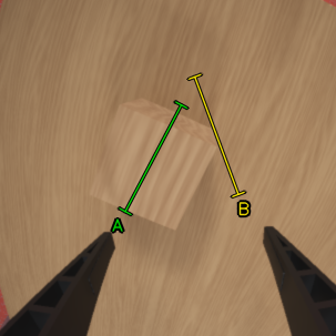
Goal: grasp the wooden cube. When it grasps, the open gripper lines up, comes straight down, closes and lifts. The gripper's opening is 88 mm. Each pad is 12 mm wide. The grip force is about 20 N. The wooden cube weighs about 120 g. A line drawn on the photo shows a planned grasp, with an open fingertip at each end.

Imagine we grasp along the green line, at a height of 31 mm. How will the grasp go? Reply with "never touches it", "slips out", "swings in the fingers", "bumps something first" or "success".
success
